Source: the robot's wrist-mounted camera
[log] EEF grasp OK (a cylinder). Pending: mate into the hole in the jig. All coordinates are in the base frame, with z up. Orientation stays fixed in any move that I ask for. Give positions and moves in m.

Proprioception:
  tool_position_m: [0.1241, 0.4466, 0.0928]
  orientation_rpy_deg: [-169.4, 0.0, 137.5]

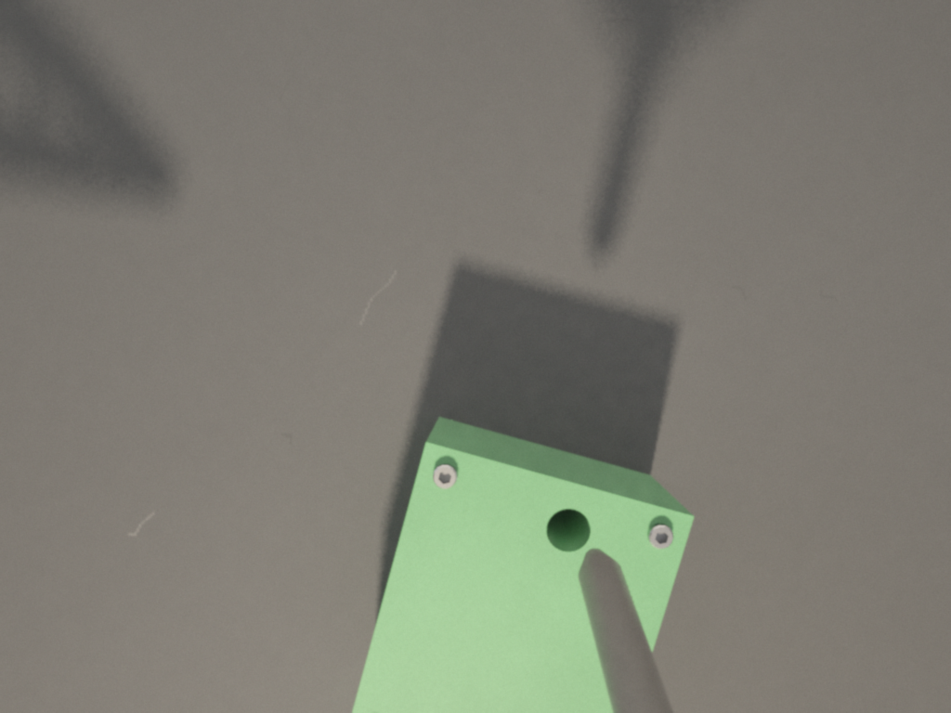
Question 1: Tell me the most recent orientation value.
[-169.4, 0.0, 137.5]
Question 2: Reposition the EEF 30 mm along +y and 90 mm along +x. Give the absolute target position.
[0.2141, 0.4766, 0.0928]
